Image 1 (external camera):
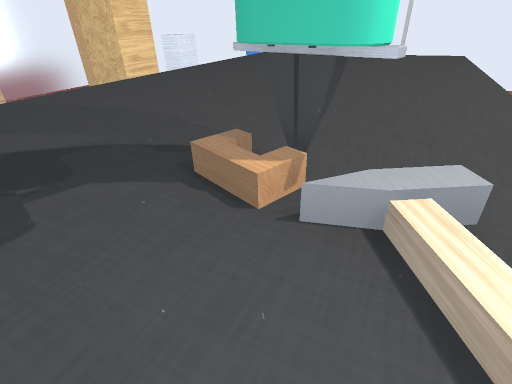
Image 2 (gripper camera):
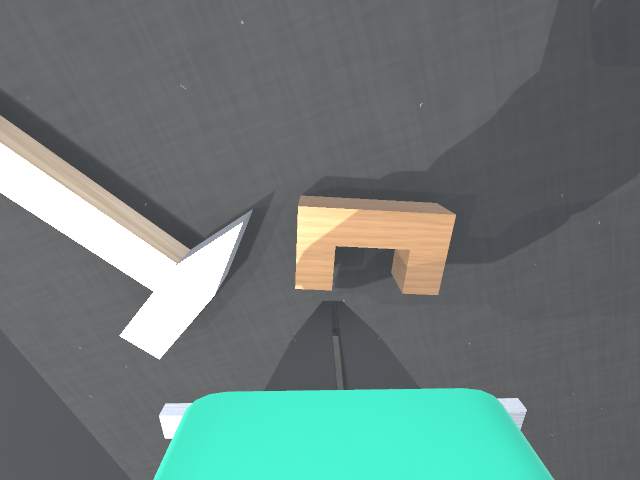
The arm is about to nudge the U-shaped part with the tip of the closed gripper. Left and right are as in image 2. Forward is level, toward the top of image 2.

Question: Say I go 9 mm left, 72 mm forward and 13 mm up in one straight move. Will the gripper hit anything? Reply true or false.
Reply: true
